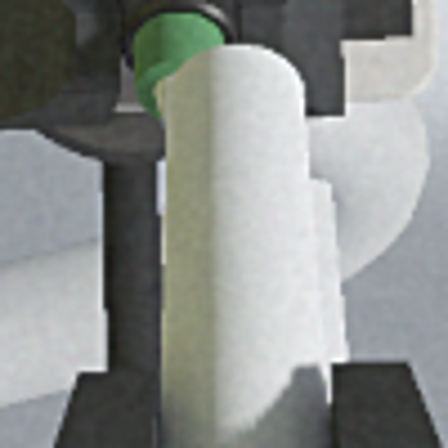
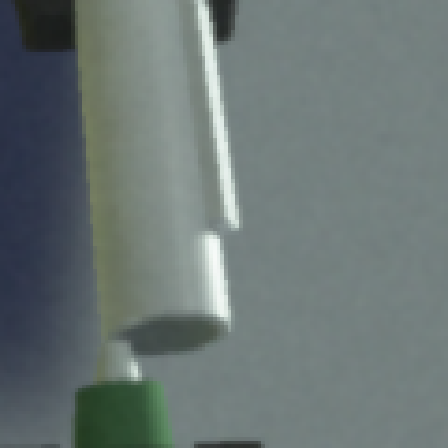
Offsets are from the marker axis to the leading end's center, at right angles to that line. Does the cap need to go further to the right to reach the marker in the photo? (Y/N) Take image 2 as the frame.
N

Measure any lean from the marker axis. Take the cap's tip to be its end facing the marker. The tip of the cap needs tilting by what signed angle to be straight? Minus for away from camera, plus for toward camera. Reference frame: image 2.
-4°

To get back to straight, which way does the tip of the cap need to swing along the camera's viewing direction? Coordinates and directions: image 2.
Away from the camera

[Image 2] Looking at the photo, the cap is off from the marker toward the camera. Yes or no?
No

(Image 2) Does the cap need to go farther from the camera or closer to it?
Closer to the camera, by 6.3 mm.
